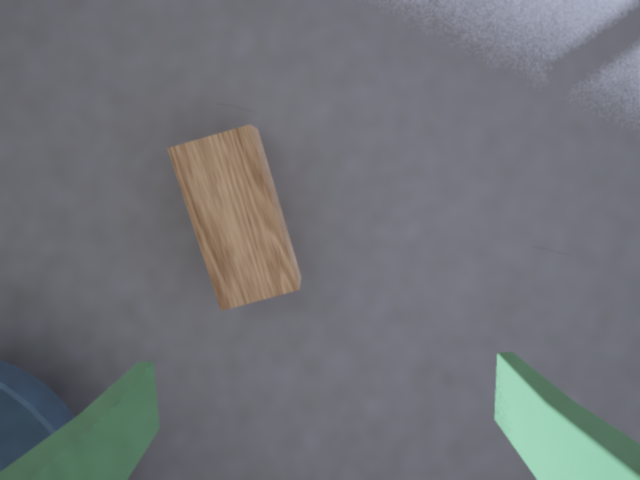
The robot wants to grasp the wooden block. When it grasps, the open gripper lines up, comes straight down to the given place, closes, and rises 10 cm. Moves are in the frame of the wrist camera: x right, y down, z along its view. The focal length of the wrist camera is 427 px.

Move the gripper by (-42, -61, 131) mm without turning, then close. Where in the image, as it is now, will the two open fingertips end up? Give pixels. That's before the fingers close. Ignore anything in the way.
(171, 199) and (323, 194)

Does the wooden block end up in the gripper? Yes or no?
Yes

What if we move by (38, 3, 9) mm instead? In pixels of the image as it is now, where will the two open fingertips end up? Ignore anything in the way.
(310, 396) and (624, 388)

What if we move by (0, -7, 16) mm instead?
(178, 350) and (472, 342)
